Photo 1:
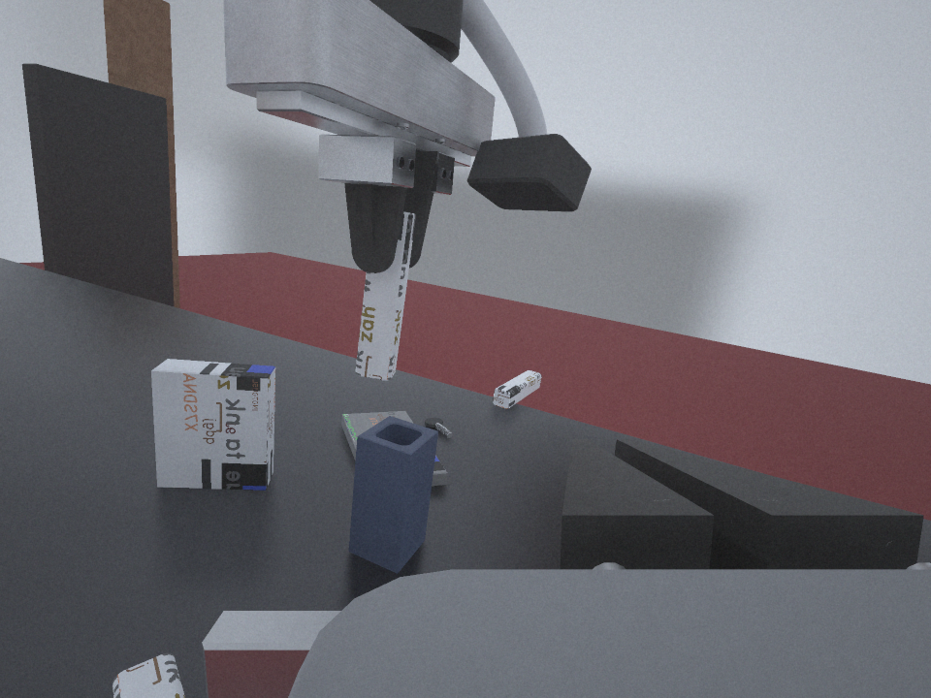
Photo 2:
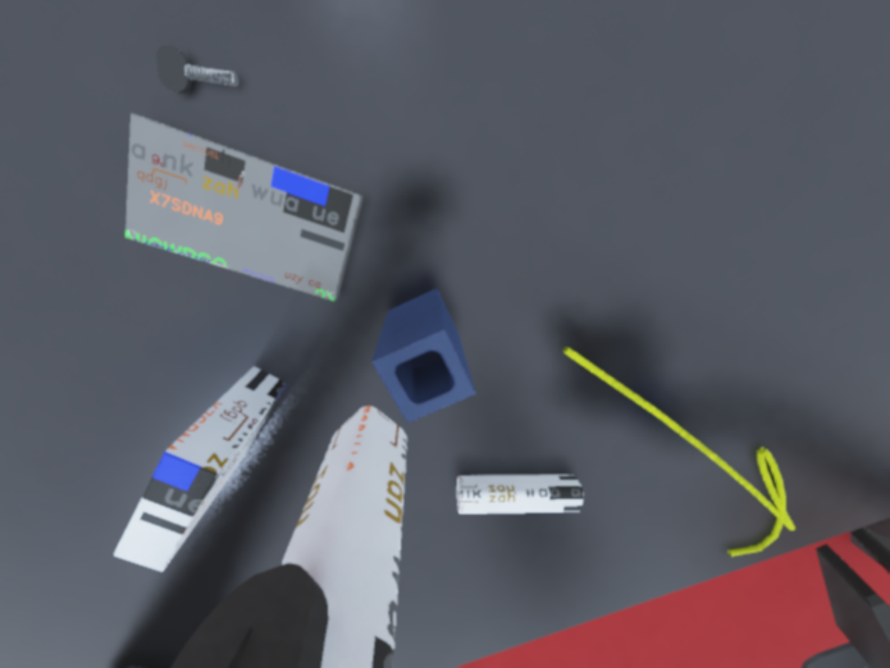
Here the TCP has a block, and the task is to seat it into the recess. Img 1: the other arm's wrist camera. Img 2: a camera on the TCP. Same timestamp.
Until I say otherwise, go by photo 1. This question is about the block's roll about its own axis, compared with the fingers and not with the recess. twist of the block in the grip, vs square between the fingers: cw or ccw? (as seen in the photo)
ccw
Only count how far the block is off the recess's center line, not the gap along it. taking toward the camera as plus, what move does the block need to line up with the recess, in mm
+10.2 mm
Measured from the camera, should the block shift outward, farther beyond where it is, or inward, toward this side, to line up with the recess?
Inward
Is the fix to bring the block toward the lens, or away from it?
Toward the lens, 10.2 mm.
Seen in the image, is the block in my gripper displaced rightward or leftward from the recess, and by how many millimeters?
Leftward, 13.9 mm
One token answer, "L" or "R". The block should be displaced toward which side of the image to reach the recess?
R
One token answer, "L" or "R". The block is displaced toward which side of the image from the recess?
L
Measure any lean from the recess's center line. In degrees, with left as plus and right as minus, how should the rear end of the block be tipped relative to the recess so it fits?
+2°
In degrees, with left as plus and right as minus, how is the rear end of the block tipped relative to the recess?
-2°
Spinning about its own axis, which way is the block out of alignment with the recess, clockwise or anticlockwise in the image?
It's out anticlockwise.
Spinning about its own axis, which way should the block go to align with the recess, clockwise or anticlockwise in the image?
It should go clockwise.
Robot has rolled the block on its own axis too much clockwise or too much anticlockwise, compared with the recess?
anticlockwise
